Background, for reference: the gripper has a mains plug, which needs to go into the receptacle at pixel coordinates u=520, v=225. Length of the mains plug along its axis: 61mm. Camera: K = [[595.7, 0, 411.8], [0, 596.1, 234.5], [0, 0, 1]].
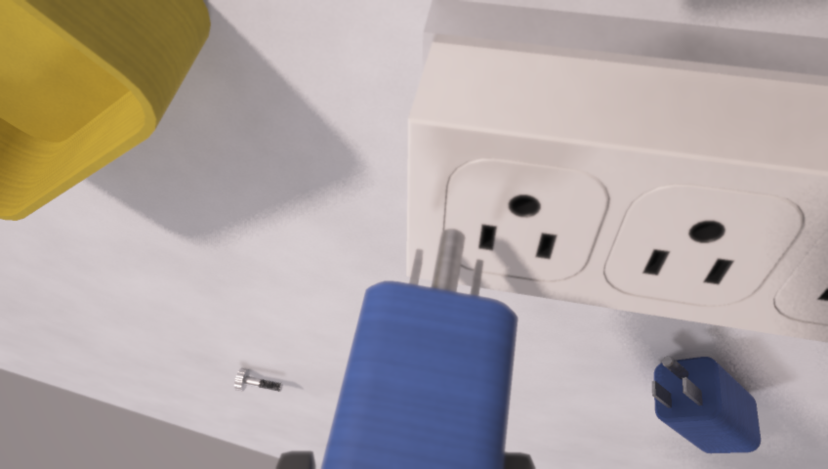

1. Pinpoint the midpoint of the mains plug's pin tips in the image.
(450, 248)
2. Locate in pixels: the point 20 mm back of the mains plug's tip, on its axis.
(435, 339)
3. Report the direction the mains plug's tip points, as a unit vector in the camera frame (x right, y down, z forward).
[0.18, -0.84, 0.51]
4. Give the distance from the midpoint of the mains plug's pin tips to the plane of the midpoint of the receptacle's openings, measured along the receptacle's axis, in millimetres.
8.5
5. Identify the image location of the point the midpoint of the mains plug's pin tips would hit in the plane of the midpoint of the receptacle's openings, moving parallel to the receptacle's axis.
(456, 219)
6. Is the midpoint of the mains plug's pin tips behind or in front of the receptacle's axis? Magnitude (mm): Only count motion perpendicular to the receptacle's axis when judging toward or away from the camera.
0.6 mm behind
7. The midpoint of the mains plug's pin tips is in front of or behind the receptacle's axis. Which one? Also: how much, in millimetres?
0.6 mm behind
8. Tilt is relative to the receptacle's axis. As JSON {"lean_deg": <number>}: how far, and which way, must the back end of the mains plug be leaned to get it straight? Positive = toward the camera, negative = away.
{"lean_deg": 11}
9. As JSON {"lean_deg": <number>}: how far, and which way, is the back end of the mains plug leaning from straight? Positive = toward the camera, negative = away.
{"lean_deg": -11}
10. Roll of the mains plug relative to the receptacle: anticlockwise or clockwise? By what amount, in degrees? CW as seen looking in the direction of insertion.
3 degrees clockwise
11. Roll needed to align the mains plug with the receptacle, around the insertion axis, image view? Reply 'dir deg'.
ccw 3
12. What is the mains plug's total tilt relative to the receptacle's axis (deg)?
11
